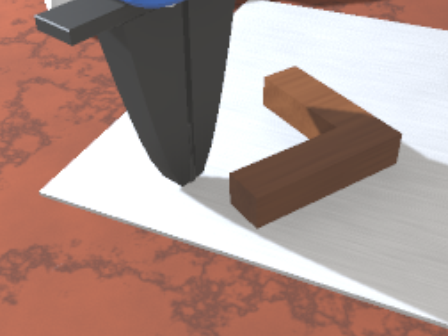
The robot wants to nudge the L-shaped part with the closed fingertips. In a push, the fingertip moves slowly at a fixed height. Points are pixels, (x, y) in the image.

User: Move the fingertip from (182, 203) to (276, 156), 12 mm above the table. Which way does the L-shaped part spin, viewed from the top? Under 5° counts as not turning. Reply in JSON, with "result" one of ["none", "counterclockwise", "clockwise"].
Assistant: {"result": "none"}

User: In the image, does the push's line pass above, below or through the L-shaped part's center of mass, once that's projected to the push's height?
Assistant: Through it

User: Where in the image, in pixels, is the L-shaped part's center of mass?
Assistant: (315, 141)
